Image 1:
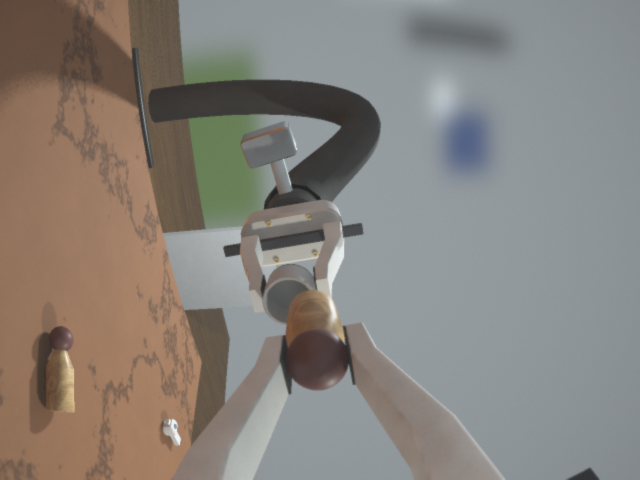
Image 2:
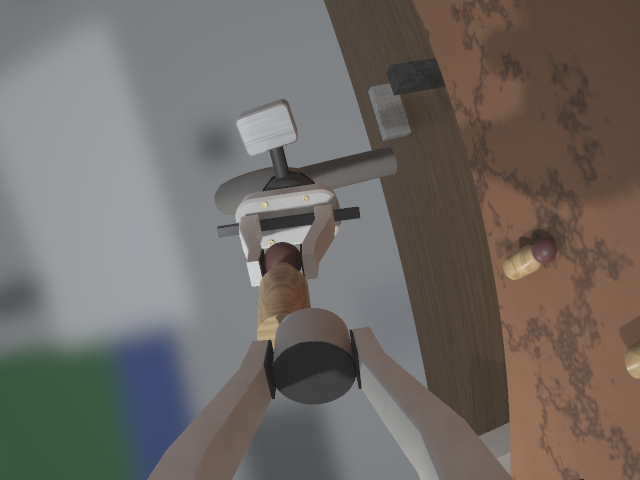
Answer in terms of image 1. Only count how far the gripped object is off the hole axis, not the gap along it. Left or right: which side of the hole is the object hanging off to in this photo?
right

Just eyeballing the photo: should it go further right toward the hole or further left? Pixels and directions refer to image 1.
It should go further left.

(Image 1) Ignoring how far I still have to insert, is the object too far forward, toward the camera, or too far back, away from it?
It's too far back.

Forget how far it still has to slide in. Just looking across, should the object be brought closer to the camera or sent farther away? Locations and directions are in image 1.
closer

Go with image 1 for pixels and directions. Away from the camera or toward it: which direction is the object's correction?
Toward the camera.

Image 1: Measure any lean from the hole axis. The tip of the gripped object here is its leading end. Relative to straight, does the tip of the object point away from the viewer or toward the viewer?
away

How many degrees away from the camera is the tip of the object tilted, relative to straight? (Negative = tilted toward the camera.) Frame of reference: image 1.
9°

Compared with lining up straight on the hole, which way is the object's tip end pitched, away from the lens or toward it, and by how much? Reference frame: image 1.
Away from the lens, 9°
